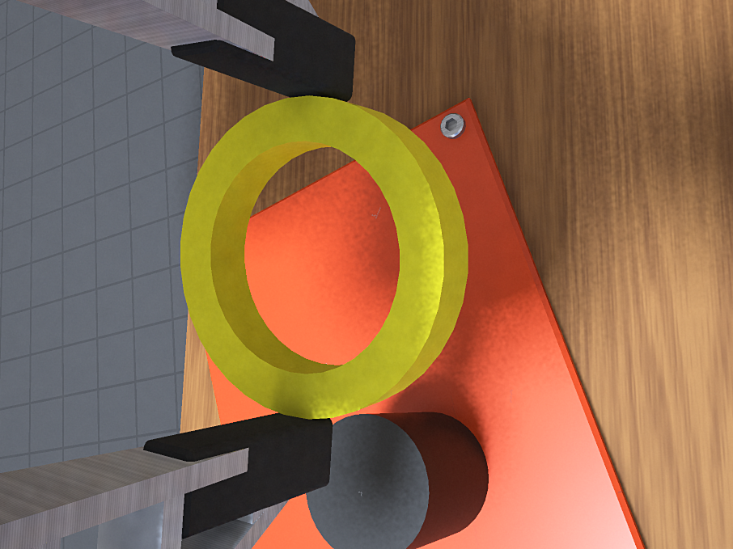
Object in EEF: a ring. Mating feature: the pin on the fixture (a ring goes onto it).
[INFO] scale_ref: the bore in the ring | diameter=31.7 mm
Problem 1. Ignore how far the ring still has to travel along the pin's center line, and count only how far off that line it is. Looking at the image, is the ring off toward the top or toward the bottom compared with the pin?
It's off toward the top of the image.
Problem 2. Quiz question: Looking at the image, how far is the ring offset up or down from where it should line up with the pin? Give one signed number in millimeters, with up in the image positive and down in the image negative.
+36.3 mm
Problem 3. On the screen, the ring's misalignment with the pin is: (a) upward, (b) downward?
(a) upward
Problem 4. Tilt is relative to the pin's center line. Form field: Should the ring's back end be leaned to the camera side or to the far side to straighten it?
The back end should be leaned 2° to the camera side.
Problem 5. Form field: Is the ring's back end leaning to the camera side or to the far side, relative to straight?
The back end leans 2° to the far side.
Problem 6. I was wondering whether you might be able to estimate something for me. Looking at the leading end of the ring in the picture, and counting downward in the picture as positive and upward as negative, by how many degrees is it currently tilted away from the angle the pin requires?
-11°
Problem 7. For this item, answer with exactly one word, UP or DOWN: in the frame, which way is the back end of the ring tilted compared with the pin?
DOWN
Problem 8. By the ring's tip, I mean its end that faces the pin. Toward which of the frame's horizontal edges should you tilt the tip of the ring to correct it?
Toward the bottom edge
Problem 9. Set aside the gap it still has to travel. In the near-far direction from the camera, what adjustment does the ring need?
Move it farther from the camera.
